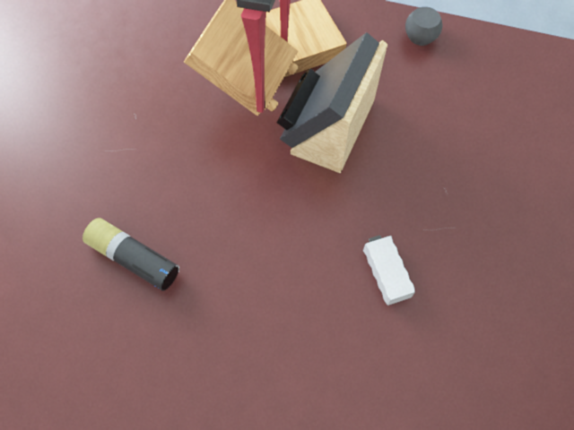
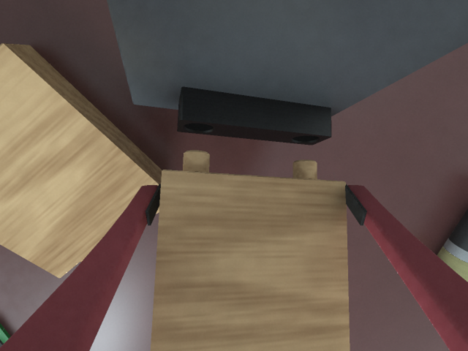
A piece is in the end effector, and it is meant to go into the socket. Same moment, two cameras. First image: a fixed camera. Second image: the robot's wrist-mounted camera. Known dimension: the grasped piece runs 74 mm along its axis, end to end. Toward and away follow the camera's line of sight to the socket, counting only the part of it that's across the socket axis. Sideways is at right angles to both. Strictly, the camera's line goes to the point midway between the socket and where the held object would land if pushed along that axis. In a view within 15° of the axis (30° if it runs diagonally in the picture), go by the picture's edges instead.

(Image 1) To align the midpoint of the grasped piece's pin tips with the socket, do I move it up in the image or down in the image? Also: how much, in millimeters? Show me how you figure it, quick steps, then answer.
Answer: Tip at (285, 88), socket at (293, 95)
Gap along the axis ≈ 8.0 mm
Pushed straight in, it lands at (293, 94)
Its miss has a component of 0.2 px up in the image
Scale that way ≈ 1.3 px/mm
Offset = 0.2 / 1.3 = 0.2 mm
Answer: 0.2 mm down
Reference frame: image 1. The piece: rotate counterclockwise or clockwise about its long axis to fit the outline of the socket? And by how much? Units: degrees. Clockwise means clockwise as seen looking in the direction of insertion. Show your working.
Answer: Across its tip, its midline runs from (273, 111) to (297, 67)
Matched to the socket, that would run from (273, 111) to (297, 67)
So it's rolled about 0°
Answer: 0 deg
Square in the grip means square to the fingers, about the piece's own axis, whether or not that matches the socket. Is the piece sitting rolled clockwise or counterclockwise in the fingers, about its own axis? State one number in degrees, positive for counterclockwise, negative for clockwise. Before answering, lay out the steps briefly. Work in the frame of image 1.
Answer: Across its tip, its midline runs from (273, 111) to (297, 67)
Square in the fingers, that would run from (277, 107) to (293, 70)
So it's rolled about 15° clockwise
Answer: -15
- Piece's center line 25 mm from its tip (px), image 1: (259, 69)
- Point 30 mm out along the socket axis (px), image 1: (262, 71)
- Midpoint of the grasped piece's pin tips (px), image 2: (253, 157)
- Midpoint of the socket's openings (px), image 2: (255, 134)
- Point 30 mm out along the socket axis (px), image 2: (253, 223)
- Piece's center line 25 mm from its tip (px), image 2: (252, 232)
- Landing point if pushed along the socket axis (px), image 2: (254, 134)
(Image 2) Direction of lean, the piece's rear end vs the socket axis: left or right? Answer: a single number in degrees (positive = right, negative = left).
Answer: 0
